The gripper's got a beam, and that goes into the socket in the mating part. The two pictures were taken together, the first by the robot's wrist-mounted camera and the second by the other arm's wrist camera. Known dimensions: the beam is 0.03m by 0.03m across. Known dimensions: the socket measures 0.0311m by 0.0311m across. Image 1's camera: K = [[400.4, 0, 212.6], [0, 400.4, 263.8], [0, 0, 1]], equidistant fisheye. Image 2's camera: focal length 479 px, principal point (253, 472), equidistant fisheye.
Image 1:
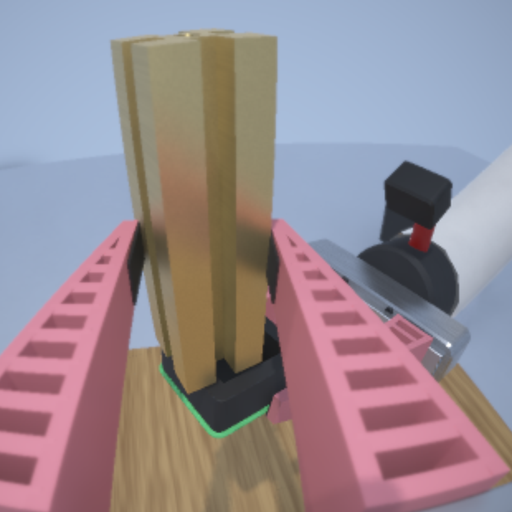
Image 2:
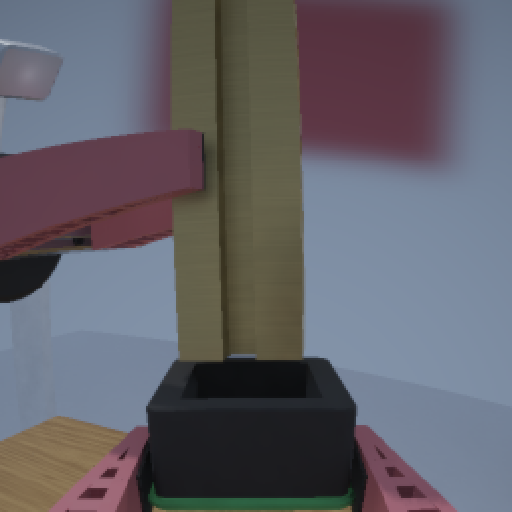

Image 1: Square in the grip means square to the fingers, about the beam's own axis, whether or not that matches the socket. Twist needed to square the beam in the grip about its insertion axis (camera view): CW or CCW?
CW

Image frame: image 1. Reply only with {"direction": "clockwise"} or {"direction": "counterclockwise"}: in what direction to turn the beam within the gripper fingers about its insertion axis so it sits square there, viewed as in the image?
{"direction": "clockwise"}

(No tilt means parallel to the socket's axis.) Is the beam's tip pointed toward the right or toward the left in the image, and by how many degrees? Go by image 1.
Toward the right, 4°

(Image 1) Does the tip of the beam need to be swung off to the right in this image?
No.

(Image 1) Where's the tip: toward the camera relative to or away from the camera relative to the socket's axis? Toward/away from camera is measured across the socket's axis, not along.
toward

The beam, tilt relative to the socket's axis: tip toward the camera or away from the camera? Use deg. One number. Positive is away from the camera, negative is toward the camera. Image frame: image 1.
4

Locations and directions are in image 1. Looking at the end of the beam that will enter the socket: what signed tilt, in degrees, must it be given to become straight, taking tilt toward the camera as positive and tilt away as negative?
4°

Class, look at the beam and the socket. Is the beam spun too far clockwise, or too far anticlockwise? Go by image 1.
clockwise
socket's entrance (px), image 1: (232, 342)
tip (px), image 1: (206, 350)
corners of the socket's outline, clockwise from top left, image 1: (179, 334), (239, 308), (286, 349), (223, 383)
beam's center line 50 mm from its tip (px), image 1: (199, 241)
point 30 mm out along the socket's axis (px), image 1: (237, 282)
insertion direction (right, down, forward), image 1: [-0.03, 0.83, 0.56]
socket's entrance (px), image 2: (251, 378)
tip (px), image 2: (248, 352)
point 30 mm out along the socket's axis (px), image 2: (251, 255)
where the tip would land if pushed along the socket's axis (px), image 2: (248, 364)
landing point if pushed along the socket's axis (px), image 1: (206, 356)

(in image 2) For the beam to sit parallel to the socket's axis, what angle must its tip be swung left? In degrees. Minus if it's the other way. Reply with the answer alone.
1

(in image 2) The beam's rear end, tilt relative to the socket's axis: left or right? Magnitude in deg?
left, 1 deg
